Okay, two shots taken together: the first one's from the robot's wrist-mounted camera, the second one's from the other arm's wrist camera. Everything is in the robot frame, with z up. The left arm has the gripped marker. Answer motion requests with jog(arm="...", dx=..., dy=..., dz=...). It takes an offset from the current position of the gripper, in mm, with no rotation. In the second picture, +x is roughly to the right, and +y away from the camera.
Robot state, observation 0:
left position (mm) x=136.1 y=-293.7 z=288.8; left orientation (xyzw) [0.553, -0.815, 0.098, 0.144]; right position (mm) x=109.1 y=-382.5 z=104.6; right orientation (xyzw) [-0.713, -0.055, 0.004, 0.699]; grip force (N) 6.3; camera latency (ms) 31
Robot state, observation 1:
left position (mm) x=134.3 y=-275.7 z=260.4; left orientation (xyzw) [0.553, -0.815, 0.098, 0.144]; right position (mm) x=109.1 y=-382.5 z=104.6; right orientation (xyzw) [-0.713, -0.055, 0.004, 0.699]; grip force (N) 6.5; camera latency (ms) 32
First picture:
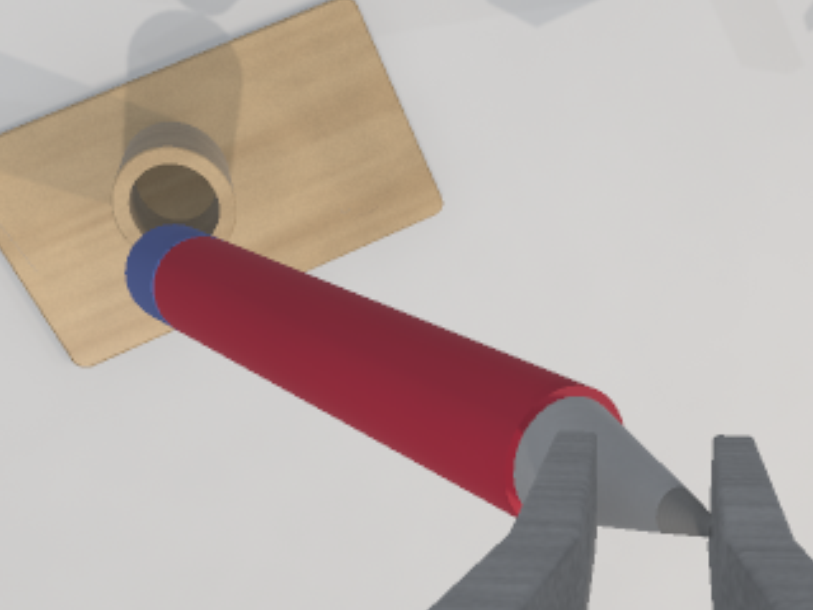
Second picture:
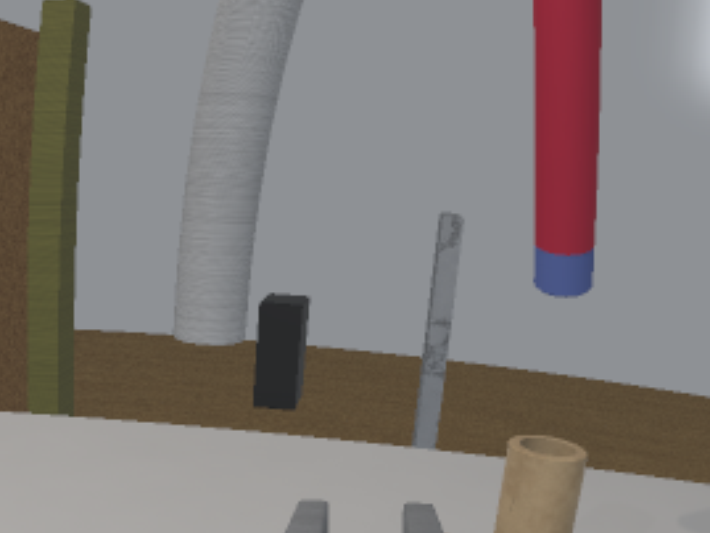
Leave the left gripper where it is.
jog(arm="left", dx=0.0, dy=0.0, dz=0.0)
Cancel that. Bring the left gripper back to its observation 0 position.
jog(arm="left", dx=1.8, dy=-18.0, dz=28.4)
